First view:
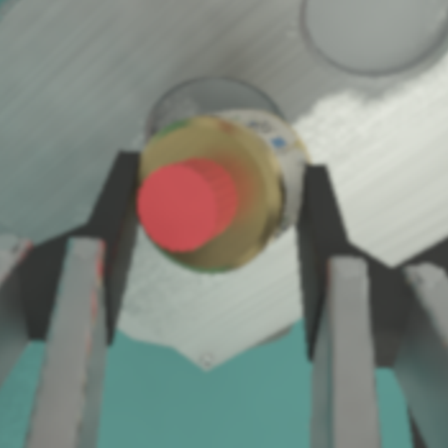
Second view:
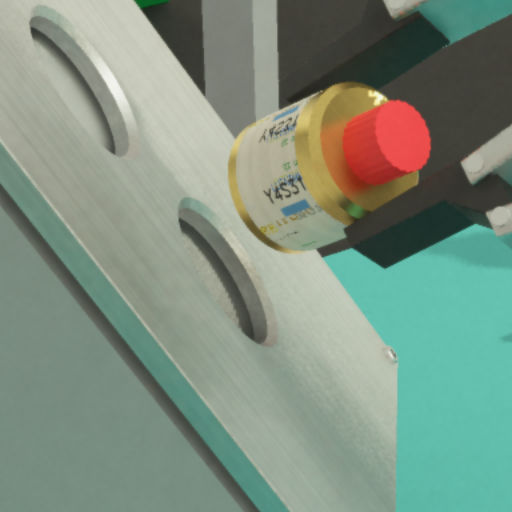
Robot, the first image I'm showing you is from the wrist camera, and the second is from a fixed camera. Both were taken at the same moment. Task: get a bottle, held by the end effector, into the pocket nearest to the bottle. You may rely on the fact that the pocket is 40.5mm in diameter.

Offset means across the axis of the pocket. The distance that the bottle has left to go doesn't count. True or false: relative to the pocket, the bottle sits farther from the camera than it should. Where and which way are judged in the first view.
False
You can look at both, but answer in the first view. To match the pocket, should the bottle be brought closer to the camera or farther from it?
Farther
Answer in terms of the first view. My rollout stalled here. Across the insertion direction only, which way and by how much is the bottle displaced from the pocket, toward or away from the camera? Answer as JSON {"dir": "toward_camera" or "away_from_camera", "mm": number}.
{"dir": "toward_camera", "mm": 5.0}
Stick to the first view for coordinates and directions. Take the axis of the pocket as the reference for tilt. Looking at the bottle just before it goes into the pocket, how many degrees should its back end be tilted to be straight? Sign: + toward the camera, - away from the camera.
-27°
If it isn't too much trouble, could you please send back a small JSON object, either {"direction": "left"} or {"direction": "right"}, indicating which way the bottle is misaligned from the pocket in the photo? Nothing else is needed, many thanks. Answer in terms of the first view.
{"direction": "right"}
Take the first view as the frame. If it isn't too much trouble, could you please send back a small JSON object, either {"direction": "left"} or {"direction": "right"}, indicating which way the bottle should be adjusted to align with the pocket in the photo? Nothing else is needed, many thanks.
{"direction": "left"}
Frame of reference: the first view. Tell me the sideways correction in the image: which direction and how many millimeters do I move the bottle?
Left, 10.4 mm
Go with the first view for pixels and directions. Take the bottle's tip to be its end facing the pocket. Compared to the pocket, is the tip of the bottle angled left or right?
Right.
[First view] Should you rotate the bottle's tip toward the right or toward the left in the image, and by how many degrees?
Toward the left, 20°
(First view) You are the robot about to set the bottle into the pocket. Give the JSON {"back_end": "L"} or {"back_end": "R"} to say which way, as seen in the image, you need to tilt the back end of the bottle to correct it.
{"back_end": "R"}
